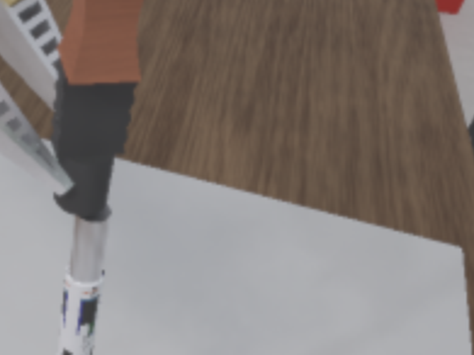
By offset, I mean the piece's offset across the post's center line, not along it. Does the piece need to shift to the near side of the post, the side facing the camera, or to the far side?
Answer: near
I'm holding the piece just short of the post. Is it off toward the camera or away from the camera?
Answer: It's off away from the camera.
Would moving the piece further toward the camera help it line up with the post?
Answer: Yes
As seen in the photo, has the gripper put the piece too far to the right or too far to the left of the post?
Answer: It has put it too far to the left.
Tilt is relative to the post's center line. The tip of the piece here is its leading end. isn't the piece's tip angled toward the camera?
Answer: no
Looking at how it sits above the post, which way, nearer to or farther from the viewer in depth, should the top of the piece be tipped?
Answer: Away from the viewer
